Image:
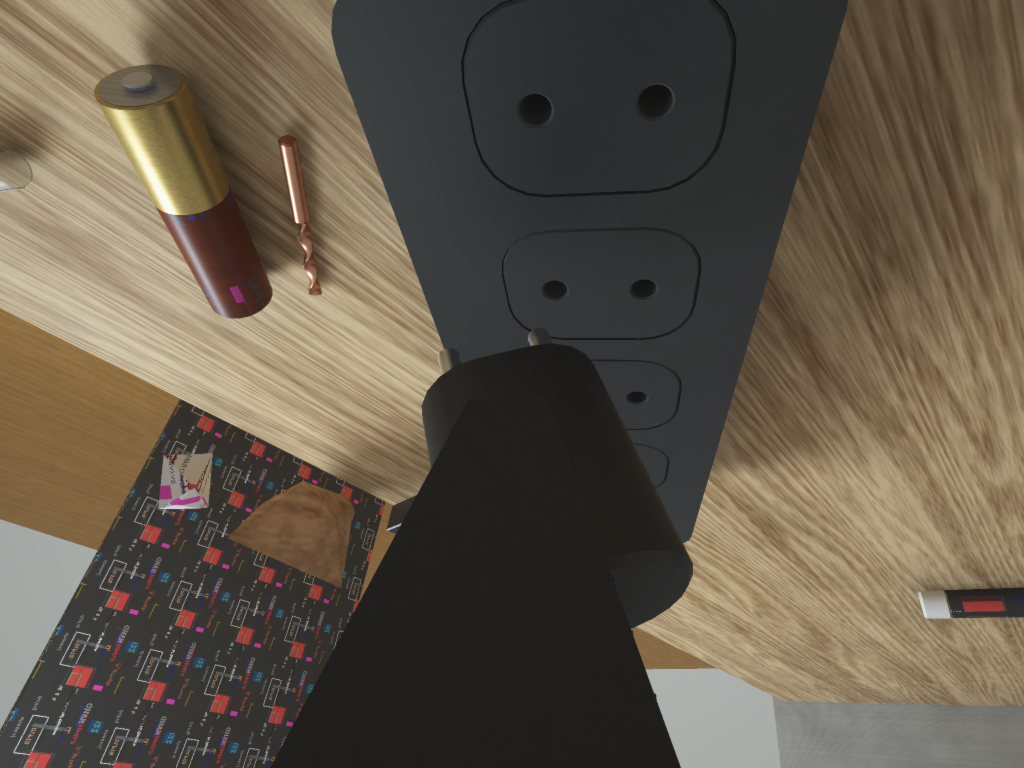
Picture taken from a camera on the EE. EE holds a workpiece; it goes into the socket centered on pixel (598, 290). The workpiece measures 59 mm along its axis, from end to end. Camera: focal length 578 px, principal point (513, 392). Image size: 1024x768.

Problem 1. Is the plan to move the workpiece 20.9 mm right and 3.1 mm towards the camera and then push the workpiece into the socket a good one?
Not yet. Tilt the workpiece's rear end 20 deg left and 11 deg away from the camera, pivoting on its tip. Turn it 4 deg counterclockwise, as seen from its rear end. Then make that move, and push it straight in.
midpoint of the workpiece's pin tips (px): (493, 344)
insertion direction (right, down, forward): [0.12, -0.82, 0.56]
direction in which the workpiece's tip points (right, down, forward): [-0.23, -0.69, 0.68]
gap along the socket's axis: 15.9 mm
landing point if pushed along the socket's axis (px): (503, 289)
